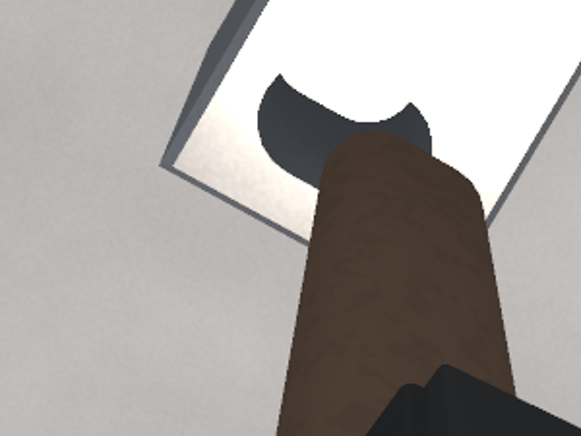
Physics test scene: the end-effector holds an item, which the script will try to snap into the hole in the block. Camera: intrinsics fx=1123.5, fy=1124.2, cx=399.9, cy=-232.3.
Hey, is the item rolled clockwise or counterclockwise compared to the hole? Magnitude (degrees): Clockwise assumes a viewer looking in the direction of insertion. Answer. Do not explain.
0°
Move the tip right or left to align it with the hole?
Left
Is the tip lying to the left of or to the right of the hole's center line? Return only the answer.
Right
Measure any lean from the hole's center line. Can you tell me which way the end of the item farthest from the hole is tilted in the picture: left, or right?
Left
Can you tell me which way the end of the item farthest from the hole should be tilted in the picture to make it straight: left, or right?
Right
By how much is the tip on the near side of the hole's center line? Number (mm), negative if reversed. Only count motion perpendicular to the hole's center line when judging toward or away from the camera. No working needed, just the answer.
-4.5
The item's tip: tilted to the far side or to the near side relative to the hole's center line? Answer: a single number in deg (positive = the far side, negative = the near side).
2
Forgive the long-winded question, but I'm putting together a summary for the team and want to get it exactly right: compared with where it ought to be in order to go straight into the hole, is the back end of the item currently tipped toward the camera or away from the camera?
Toward
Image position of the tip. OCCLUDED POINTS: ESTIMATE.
[402, 200]
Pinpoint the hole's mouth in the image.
[345, 134]
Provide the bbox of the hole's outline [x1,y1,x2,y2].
[257, 59, 432, 208]
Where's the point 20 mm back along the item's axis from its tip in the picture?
[402, 283]
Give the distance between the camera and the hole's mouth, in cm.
15.1 cm
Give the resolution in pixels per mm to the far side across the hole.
7.7
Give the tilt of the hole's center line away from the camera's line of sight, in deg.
22
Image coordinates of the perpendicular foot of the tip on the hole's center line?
[344, 166]
